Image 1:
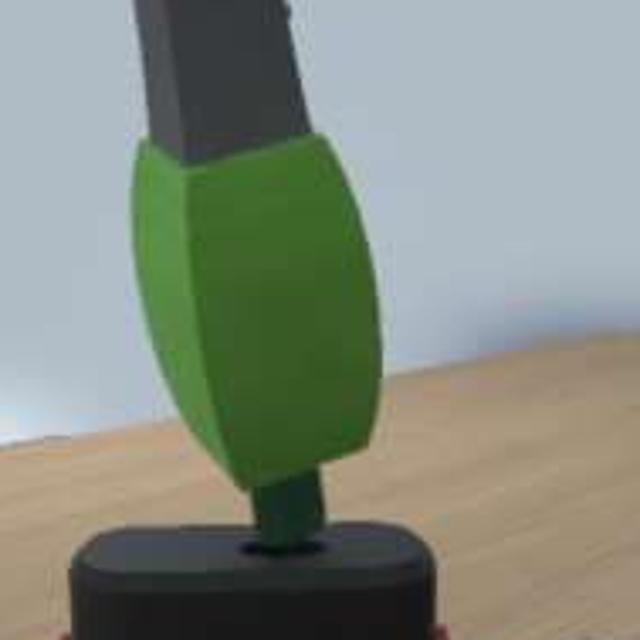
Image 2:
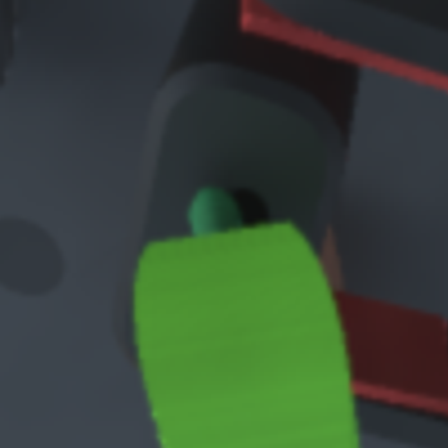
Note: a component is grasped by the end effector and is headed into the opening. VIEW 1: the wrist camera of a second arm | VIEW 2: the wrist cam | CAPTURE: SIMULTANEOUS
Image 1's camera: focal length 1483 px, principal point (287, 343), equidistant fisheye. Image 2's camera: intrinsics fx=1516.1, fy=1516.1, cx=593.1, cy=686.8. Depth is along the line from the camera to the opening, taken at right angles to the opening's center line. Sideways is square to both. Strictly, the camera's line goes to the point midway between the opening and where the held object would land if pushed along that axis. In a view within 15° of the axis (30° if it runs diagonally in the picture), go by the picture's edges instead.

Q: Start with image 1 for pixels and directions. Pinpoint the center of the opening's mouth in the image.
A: (282, 548)

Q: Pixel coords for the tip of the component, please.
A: (292, 530)

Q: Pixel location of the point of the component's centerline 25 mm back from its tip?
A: (257, 309)

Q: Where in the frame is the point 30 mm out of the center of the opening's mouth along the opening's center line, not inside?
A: (277, 248)

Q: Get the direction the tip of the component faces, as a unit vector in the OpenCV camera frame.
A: [0.13, 0.89, 0.44]

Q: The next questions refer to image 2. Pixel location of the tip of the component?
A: (215, 217)

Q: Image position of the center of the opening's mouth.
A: (239, 229)

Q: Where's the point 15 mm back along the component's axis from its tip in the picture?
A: (237, 321)

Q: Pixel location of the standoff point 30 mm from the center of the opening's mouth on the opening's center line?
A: (196, 394)

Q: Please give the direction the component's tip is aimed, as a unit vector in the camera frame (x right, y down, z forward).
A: [-0.27, -0.81, 0.52]

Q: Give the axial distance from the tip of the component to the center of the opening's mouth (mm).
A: 1.1

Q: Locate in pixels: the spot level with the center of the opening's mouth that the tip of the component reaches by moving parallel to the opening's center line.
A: (217, 212)

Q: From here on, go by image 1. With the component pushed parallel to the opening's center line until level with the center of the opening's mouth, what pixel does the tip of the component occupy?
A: (292, 540)

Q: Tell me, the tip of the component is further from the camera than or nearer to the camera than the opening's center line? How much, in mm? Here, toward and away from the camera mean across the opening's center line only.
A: 2.5 mm further

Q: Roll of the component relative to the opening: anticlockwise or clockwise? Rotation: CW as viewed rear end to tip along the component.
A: Anticlockwise

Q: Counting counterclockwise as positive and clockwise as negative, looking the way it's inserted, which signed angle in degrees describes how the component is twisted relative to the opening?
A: 21.3°

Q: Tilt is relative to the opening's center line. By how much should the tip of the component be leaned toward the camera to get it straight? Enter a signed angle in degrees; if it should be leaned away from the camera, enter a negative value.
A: 17.2°

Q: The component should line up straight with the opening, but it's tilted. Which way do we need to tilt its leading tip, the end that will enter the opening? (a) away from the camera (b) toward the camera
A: b

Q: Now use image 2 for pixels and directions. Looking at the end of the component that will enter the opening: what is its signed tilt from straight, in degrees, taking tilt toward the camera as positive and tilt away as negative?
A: 7.2°

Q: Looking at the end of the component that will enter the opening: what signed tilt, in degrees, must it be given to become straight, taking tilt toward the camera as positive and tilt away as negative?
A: -7.2°
